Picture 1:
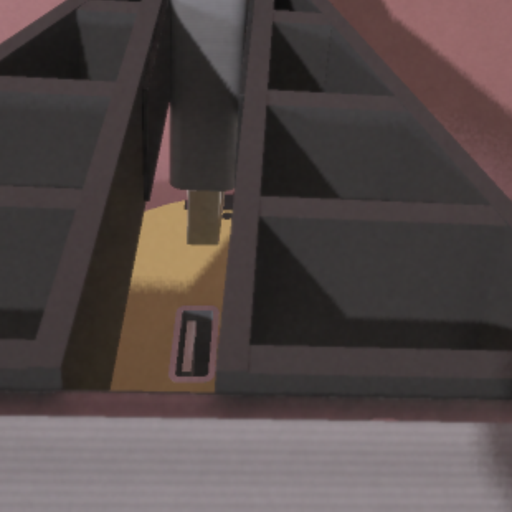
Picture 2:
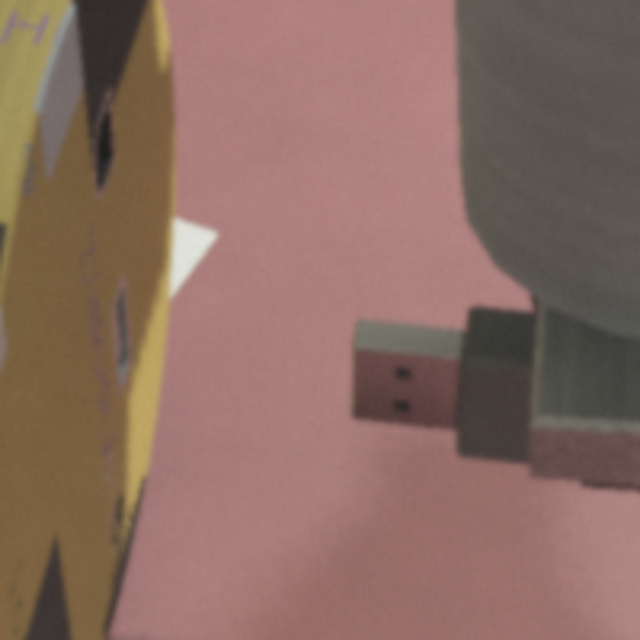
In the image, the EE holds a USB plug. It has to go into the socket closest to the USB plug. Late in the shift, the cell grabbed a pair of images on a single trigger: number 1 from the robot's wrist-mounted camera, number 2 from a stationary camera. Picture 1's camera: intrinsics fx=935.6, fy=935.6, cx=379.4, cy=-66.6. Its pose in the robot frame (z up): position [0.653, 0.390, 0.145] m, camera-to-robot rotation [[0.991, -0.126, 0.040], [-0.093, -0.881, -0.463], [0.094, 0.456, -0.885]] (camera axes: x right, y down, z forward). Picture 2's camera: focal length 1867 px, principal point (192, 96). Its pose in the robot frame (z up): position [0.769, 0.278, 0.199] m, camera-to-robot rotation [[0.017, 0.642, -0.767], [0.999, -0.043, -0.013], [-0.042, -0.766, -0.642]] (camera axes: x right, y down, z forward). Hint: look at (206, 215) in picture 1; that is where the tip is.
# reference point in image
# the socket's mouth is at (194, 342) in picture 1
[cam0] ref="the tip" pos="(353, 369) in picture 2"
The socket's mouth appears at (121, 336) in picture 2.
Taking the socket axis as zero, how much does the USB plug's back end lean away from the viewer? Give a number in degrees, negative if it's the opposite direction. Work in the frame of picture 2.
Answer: 0
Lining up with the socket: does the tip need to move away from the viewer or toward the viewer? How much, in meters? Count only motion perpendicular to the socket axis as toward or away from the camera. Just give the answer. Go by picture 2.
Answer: 0.0009 m away
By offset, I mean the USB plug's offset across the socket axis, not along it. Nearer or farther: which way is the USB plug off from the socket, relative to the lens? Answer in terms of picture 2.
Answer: Nearer
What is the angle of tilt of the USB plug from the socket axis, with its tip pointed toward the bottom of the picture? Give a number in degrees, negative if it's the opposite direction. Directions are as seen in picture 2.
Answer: 0
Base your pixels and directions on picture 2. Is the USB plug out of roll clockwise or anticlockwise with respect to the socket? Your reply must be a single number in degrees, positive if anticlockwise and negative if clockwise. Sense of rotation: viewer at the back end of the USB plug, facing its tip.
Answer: -2
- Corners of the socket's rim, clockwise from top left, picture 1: (182, 310), (213, 310), (208, 376), (174, 376)
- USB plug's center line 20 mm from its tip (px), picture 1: (210, 106)
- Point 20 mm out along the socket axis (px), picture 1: (197, 249)
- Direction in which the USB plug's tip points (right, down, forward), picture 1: [-0.11, 0.89, 0.45]
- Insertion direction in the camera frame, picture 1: [-0.11, 0.89, 0.45]
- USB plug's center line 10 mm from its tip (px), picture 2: (443, 379)
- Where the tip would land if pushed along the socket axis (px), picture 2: (119, 342)
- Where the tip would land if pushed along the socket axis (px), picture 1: (202, 342)
